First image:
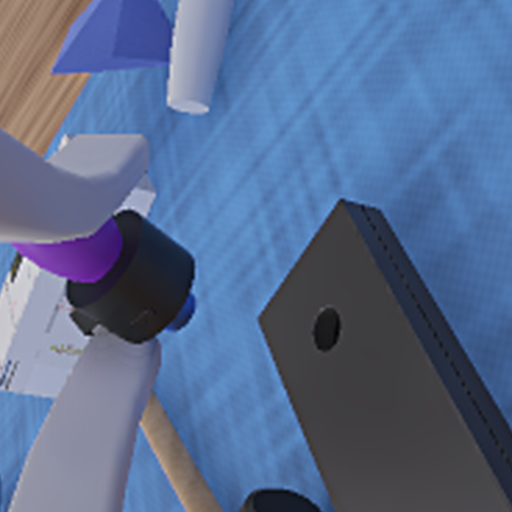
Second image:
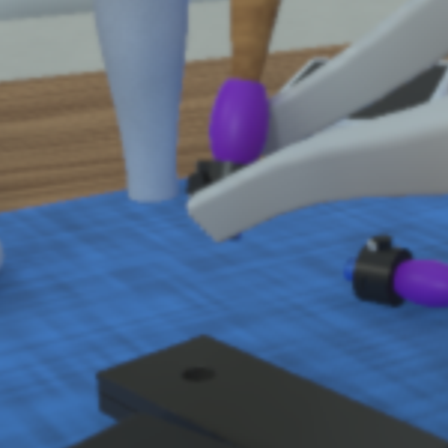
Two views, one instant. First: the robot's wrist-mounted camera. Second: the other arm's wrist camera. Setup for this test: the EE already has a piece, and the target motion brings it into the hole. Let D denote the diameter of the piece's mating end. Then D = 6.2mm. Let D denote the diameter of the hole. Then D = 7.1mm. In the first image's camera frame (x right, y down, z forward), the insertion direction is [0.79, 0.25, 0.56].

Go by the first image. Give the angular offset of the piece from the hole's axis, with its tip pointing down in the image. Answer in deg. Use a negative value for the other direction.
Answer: +20.8
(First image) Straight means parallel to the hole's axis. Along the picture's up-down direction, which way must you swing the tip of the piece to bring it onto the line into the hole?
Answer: Upward
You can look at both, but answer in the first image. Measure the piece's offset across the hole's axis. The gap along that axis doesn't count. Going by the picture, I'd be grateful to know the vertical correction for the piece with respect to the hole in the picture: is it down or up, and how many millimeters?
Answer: Up, 1.3 mm
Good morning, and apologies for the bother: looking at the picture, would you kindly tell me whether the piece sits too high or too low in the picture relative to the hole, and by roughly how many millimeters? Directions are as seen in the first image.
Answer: Too low, by 1.3 mm
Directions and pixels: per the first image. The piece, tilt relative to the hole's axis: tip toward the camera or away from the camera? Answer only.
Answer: away
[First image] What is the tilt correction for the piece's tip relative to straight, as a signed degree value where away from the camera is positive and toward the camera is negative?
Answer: -6.9°
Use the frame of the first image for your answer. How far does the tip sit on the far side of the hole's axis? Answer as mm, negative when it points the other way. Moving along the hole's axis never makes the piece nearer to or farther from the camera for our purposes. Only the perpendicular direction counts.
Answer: -6.8
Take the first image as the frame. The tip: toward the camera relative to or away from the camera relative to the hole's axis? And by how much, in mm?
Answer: toward, 6.8 mm
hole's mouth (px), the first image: (326, 329)
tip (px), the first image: (180, 313)
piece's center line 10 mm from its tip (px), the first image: (127, 275)
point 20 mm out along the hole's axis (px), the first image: (218, 310)
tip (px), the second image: (224, 238)
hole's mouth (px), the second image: (198, 373)
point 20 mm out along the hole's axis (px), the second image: (193, 282)
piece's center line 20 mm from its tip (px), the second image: (238, 136)
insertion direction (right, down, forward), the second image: [0.03, 0.91, 0.41]
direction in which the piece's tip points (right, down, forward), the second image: [-0.13, 0.99, 0.07]
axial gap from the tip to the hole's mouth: 29.7 mm
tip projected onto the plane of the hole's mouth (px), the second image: (230, 377)
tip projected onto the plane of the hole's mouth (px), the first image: (350, 341)
